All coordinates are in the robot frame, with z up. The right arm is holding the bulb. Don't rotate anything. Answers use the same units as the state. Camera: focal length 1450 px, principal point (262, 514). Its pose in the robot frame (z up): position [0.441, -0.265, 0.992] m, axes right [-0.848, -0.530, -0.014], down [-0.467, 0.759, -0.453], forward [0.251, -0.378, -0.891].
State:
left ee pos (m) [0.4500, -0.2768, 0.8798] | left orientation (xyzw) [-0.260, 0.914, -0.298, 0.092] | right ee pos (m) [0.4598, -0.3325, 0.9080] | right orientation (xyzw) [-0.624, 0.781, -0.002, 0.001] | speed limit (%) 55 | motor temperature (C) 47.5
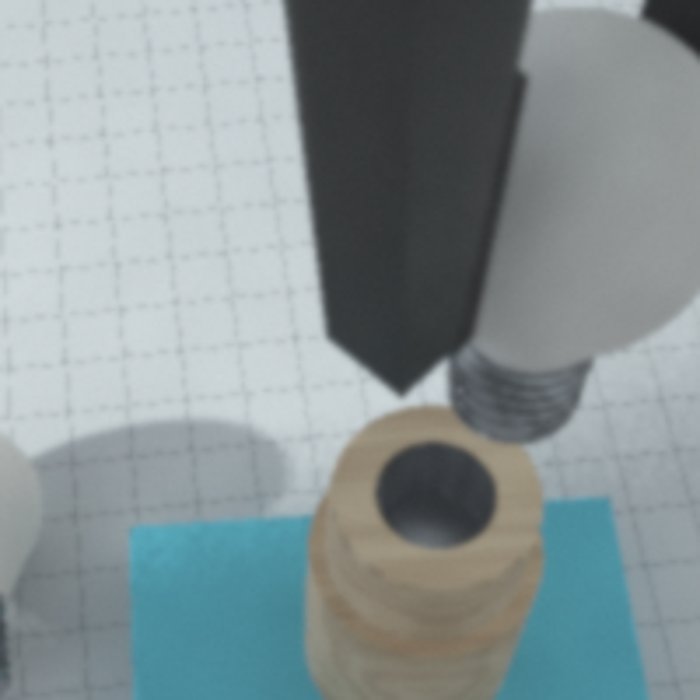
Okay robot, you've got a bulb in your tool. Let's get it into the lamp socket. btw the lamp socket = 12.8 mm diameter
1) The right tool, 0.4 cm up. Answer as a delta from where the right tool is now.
[0.0000, 0.0000, 0.0040]
